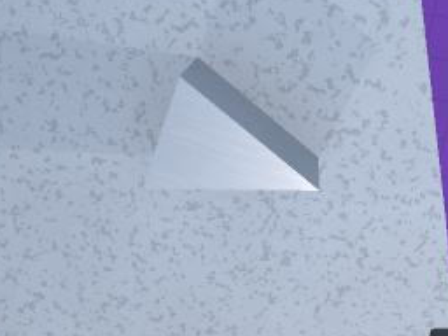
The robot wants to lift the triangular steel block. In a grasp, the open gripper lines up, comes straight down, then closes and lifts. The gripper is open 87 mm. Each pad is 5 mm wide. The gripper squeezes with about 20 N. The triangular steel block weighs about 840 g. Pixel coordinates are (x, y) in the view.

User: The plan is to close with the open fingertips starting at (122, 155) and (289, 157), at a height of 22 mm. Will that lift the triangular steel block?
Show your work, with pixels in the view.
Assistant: Way in: a finger hits the triangular steel block at (290, 166).
Answer: No.
